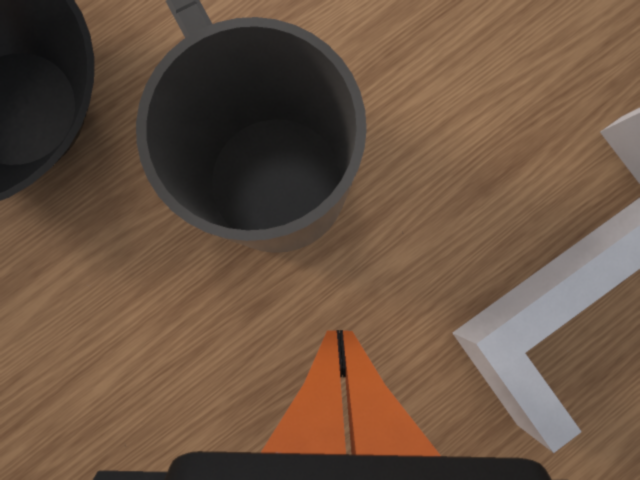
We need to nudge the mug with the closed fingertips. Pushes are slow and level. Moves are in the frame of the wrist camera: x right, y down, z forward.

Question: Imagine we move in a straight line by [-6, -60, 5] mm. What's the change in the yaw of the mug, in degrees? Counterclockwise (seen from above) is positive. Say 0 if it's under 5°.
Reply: 11

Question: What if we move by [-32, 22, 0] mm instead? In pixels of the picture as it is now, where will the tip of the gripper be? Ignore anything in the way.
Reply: [260, 387]

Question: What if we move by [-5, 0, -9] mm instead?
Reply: [327, 340]

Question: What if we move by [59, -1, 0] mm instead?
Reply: [485, 331]
